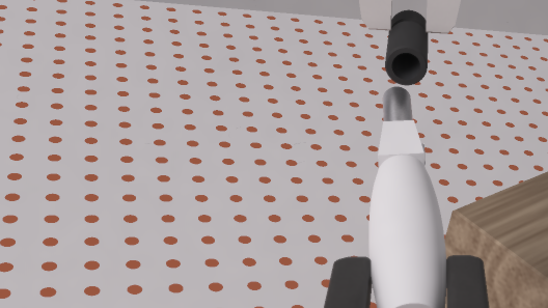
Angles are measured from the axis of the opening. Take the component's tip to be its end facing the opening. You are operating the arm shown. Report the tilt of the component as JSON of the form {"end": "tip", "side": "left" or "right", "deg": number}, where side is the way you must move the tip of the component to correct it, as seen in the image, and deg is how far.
{"end": "tip", "side": "right", "deg": 5}
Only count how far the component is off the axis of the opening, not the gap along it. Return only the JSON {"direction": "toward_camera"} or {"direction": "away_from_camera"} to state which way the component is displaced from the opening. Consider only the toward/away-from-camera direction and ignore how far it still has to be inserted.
{"direction": "away_from_camera"}
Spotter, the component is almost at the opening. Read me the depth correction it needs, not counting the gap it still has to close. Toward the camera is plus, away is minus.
+5 mm
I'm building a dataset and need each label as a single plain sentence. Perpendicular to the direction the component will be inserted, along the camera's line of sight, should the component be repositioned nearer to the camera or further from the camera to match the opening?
It should be repositioned nearer to the camera.
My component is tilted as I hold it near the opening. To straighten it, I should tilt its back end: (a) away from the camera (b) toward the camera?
b
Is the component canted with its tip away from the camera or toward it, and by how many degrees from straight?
Tip toward the camera, 6°
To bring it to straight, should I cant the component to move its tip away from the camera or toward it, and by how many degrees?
Tip away from the camera, 6°
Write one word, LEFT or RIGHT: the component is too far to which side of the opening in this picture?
LEFT
